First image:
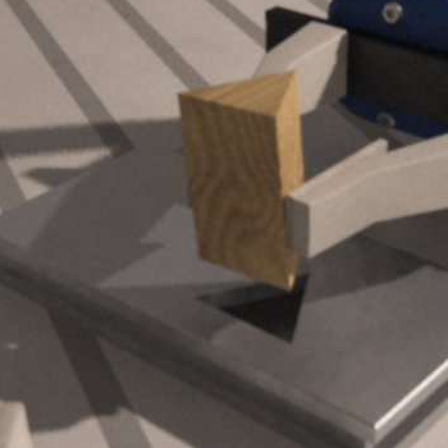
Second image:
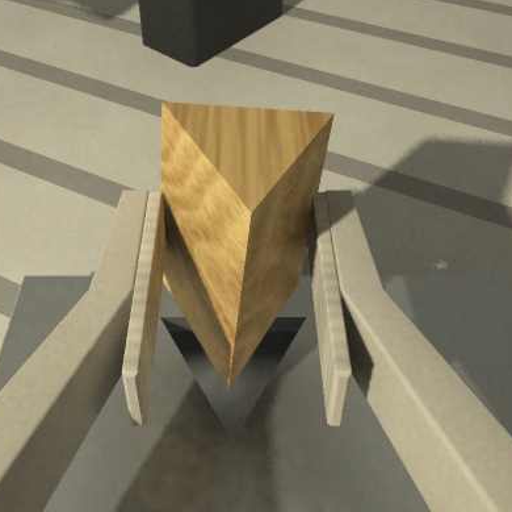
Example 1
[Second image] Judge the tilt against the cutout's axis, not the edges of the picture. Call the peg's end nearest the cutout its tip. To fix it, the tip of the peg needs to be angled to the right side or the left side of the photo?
It needs to be angled to the right side.
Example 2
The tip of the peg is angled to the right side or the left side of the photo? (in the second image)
It is angled to the left side.
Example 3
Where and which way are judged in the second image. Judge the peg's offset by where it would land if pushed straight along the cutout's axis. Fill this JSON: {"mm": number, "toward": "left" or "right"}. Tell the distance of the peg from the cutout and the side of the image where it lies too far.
{"mm": 1, "toward": "left"}
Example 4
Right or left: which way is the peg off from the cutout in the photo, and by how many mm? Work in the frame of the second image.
Left, 1 mm
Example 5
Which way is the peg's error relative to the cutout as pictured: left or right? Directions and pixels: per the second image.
Left
